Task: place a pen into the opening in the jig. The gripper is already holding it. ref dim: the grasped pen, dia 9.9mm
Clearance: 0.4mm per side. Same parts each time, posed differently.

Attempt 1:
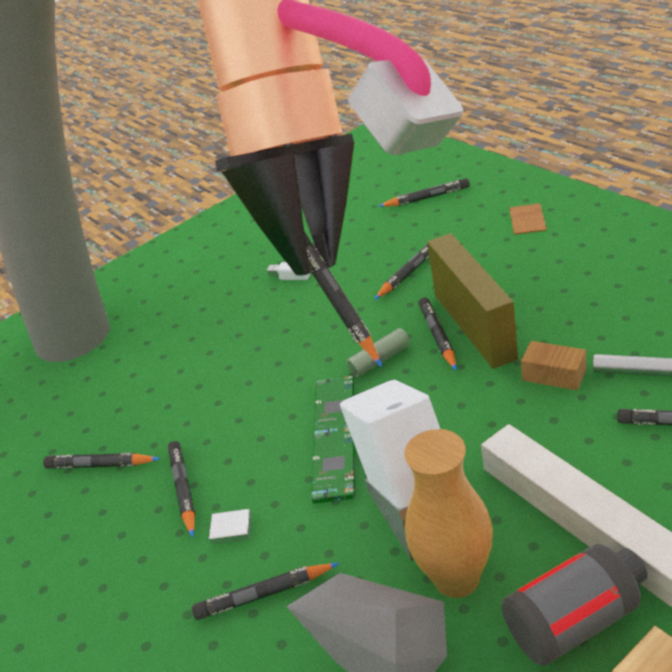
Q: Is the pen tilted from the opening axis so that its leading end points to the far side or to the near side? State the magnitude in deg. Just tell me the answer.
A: far side, 0.2°

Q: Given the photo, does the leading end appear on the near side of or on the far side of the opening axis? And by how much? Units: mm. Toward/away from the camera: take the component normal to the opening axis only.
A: far side, 6.4 mm
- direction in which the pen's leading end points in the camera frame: [0.54, 0.83, 0.17]

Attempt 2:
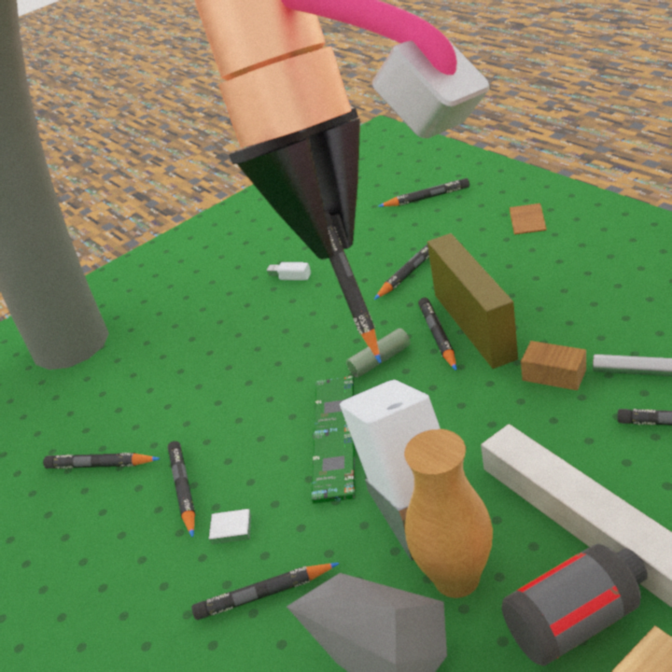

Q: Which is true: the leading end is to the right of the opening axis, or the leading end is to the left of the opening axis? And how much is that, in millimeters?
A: right, 0.7 mm

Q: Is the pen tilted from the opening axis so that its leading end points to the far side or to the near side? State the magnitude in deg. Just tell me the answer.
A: near side, 5.4°

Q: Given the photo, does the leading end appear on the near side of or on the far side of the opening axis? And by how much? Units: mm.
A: near side, 6.2 mm
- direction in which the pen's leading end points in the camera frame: [0.38, 0.92, 0.08]

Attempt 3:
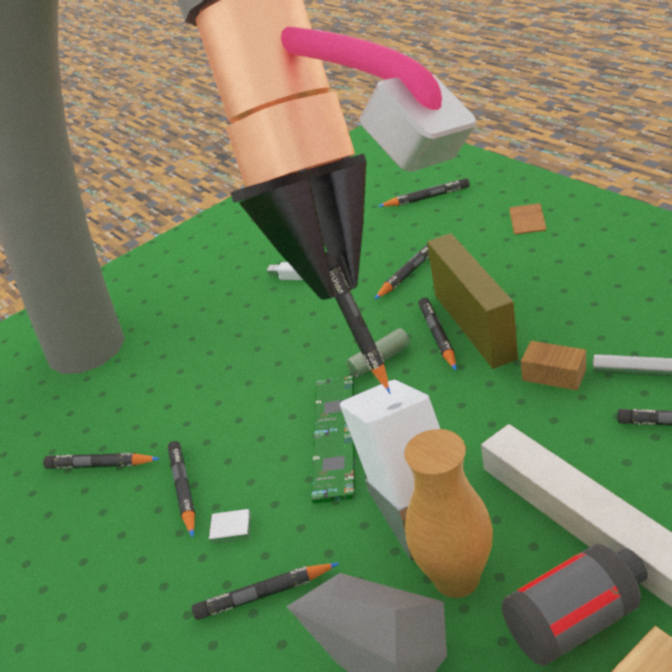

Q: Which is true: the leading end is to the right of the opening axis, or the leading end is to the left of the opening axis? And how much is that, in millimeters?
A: 0.0 mm

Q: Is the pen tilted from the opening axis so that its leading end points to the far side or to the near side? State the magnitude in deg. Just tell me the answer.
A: far side, 3.5°

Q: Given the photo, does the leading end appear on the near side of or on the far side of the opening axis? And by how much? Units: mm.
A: far side, 3.7 mm
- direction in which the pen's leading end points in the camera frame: [0.43, 0.87, 0.23]

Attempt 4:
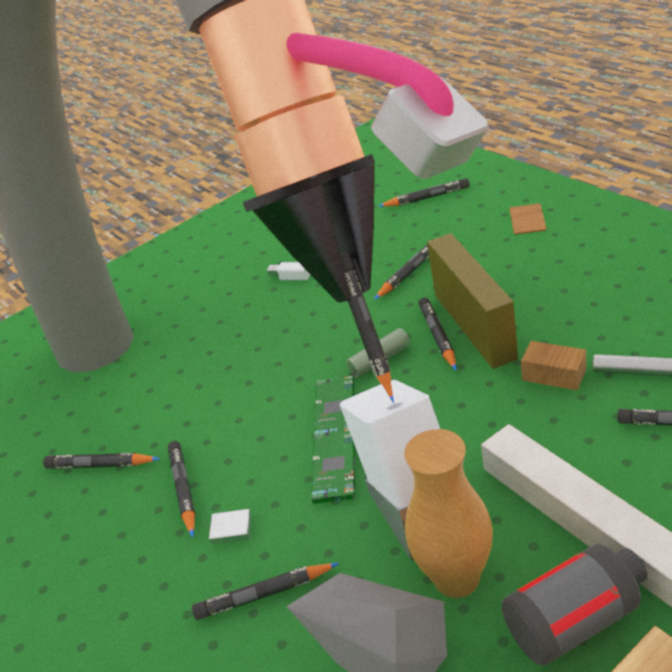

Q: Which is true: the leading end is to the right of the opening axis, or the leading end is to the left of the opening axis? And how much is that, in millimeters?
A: 0.0 mm

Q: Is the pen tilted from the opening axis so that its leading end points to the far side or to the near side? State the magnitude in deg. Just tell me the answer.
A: 0.0°

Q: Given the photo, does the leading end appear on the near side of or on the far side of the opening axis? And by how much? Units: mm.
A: 0.0 mm
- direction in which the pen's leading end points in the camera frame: [0.34, 0.92, 0.18]

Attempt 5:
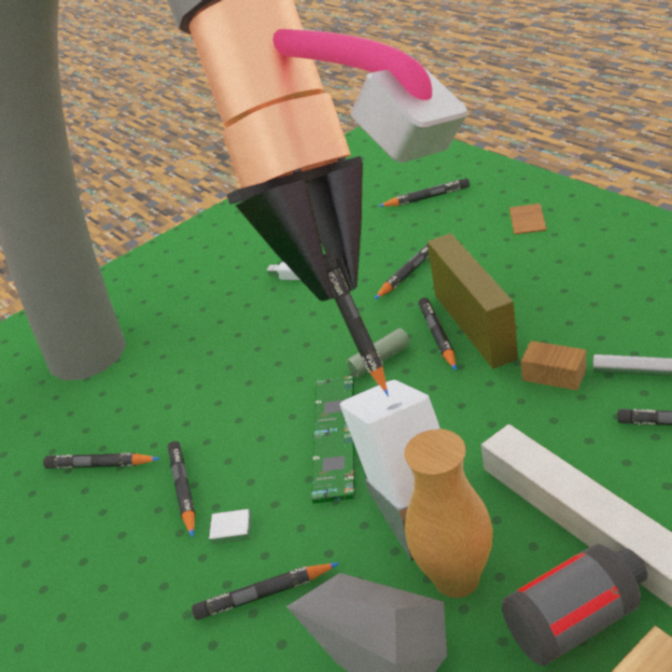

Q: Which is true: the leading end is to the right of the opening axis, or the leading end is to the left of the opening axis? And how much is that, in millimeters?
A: left, 1.6 mm

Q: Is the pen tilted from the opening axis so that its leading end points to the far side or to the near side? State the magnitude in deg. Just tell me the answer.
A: far side, 3.9°

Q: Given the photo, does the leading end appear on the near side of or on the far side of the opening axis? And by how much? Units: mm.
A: far side, 1.9 mm
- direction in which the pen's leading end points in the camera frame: [0.41, 0.88, 0.24]
